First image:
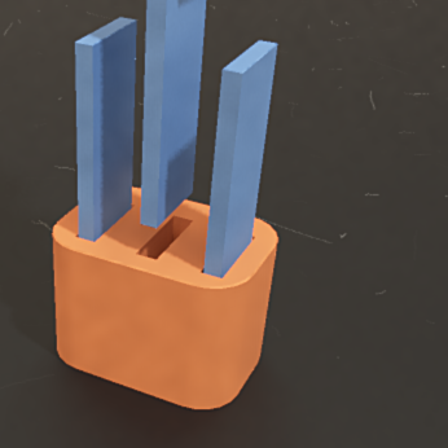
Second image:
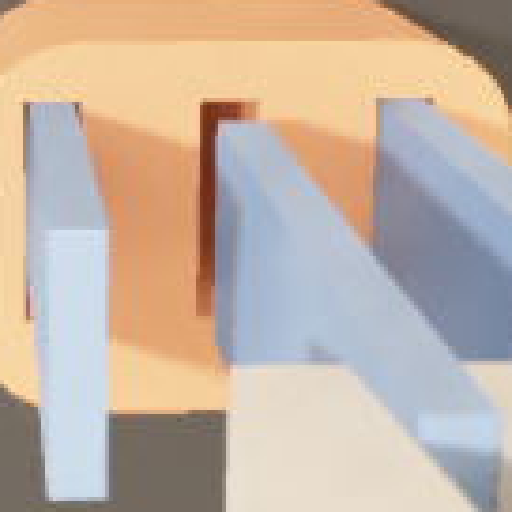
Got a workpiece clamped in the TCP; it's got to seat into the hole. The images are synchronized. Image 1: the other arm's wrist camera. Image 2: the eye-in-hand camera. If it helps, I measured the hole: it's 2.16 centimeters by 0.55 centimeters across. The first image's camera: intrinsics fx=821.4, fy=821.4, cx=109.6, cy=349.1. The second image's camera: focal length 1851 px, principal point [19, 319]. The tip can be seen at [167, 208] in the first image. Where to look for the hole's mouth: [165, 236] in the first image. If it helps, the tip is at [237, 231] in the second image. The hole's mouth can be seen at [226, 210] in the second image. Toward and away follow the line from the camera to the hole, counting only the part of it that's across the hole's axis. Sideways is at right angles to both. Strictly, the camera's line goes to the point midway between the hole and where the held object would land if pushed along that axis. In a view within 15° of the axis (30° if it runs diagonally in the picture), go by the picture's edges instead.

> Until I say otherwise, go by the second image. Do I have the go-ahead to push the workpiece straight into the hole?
Yes. It's lined up and straight, so slide it straight in.
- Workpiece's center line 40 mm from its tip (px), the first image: [175, 38]
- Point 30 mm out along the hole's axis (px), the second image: [274, 298]
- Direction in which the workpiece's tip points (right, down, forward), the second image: [-0.03, -0.29, 0.96]
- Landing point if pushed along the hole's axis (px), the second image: [226, 211]
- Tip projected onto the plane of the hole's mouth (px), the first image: [165, 236]
